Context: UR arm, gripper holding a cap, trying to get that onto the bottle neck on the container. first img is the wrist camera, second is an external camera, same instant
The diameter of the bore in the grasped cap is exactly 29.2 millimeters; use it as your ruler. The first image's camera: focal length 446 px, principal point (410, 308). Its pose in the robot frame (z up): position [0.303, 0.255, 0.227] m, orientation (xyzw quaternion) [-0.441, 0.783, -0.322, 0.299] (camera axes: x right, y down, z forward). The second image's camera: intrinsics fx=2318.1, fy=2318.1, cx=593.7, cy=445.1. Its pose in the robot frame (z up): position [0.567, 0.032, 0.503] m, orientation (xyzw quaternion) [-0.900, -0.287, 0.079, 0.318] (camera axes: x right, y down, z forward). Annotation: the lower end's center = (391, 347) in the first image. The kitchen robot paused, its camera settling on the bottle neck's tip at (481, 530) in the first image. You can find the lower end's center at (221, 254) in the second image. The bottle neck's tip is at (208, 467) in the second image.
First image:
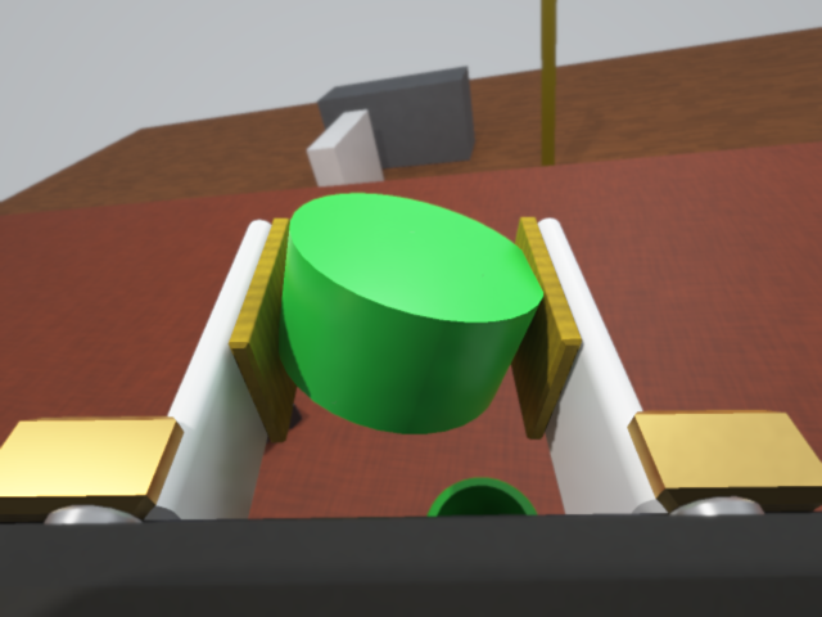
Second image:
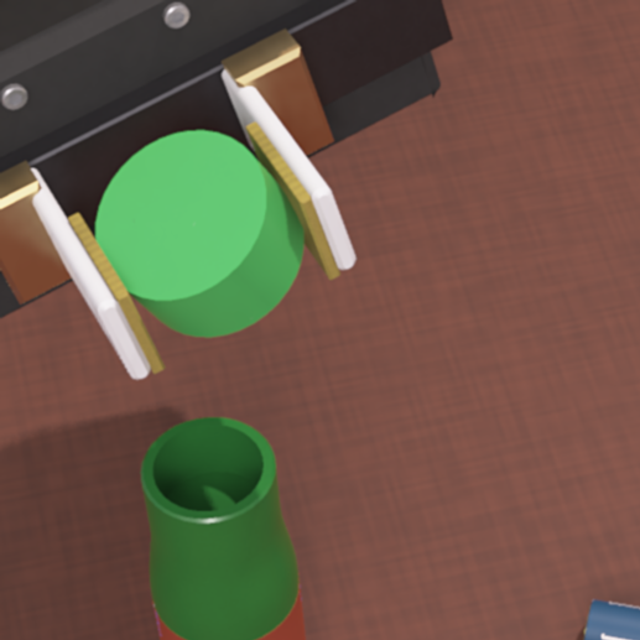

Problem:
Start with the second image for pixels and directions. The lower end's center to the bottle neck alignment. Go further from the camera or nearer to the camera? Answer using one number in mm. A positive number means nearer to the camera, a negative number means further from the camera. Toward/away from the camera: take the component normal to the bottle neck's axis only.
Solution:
2.0

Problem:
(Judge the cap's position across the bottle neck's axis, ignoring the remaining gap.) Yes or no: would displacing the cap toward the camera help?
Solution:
Yes

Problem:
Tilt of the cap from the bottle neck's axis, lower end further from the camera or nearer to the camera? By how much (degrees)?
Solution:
14° further

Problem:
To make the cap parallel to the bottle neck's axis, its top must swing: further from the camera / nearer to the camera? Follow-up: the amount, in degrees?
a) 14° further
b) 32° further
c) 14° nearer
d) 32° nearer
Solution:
a
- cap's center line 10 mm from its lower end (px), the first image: (407, 293)
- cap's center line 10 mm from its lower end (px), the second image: (198, 232)
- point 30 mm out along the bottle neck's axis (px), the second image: (194, 374)
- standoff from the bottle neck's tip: 61.0 mm
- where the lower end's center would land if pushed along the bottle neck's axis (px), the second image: (246, 454)
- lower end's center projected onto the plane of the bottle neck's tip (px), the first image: (445, 531)
